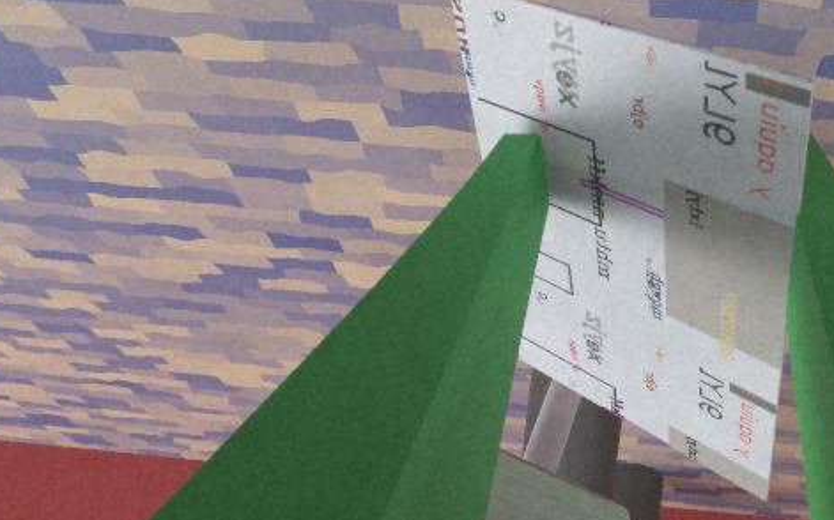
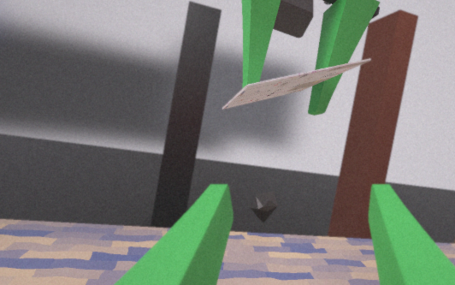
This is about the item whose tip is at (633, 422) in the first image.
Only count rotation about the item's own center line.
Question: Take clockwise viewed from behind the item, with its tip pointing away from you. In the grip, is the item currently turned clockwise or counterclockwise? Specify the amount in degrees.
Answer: 28° clockwise
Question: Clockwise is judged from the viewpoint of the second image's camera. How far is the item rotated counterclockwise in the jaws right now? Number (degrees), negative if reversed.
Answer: 28
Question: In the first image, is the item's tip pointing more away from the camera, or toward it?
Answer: away
